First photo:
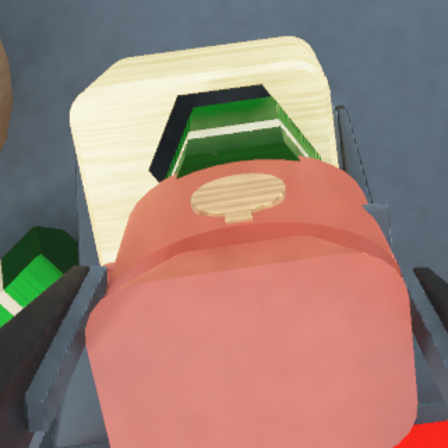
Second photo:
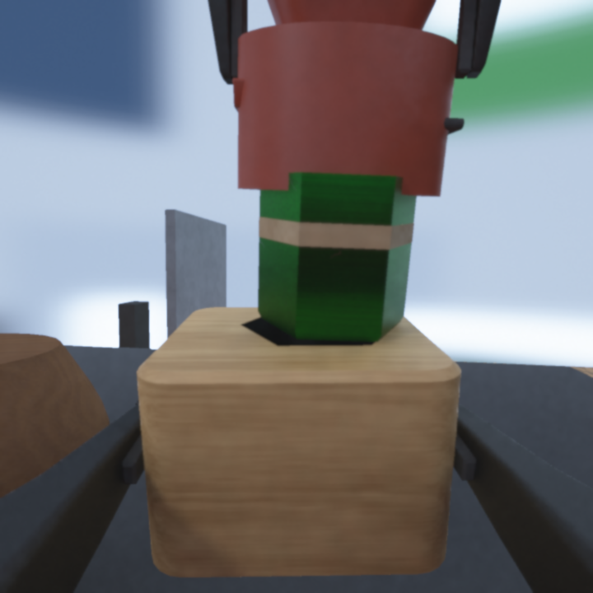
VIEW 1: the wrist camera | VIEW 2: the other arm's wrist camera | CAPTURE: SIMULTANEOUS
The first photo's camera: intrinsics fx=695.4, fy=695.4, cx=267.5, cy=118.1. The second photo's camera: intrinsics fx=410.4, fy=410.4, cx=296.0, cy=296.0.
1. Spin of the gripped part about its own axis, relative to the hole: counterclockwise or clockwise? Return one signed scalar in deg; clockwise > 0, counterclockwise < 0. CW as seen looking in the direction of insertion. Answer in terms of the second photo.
0
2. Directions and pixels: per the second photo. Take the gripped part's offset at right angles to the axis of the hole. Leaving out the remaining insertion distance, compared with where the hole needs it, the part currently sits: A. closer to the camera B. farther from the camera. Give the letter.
A
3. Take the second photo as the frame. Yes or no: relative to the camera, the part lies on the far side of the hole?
No
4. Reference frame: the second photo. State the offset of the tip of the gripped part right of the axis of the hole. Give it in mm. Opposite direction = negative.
2.6
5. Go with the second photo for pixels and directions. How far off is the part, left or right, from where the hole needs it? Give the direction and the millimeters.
2.6 mm right
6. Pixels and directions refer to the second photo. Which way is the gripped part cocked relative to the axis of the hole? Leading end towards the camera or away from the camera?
Away
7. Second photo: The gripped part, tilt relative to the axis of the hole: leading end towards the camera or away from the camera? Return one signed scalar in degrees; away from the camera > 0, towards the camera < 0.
2
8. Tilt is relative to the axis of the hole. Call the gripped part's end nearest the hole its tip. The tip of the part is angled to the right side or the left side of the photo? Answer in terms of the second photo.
It is angled to the left side.
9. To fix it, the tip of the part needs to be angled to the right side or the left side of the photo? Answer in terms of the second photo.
It needs to be angled to the right side.
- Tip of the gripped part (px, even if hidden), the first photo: (242, 163)
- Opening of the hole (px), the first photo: (230, 159)
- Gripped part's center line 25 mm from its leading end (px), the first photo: (246, 214)
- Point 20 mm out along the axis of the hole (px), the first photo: (226, 194)
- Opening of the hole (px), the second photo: (319, 324)
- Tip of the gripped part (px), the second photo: (330, 320)
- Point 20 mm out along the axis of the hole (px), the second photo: (320, 232)
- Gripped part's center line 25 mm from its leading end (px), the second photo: (338, 202)
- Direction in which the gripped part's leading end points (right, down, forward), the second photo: [-0.04, 0.97, 0.24]
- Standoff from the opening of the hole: 1.2 mm
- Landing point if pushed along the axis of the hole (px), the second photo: (330, 325)
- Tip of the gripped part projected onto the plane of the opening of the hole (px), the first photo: (242, 162)
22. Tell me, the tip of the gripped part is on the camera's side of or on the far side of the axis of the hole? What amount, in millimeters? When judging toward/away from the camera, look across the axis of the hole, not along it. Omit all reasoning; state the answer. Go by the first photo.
0.3 mm to the far side
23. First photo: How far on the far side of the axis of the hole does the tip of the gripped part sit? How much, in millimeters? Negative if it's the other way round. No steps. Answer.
0.3
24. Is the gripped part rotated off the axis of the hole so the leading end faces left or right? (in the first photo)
Left
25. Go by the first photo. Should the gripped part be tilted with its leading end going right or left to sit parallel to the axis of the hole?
Right
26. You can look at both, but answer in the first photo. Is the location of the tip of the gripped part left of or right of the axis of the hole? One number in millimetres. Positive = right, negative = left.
2.6
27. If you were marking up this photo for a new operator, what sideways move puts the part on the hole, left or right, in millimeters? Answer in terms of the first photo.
Left, 2.6 mm
